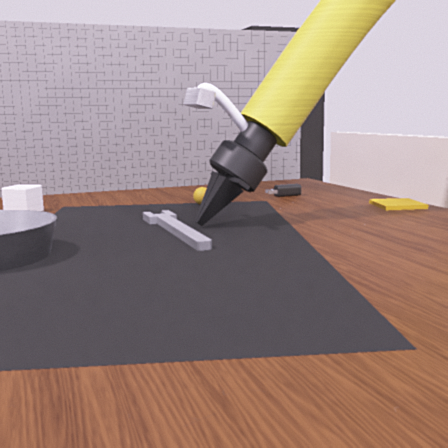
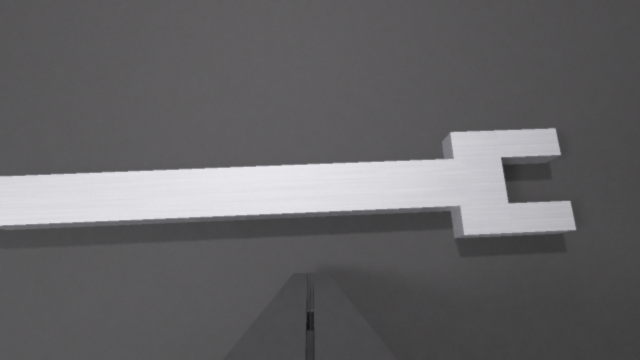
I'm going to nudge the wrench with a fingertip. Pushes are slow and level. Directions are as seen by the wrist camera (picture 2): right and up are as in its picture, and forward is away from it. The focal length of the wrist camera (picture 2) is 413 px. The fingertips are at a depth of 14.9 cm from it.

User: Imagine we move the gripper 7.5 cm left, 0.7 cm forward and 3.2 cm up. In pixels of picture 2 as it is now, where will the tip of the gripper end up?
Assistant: (112, 191)

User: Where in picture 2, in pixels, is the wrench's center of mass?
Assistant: (306, 191)

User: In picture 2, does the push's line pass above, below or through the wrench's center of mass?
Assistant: Below it

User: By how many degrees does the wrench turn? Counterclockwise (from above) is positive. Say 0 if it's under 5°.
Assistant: -6
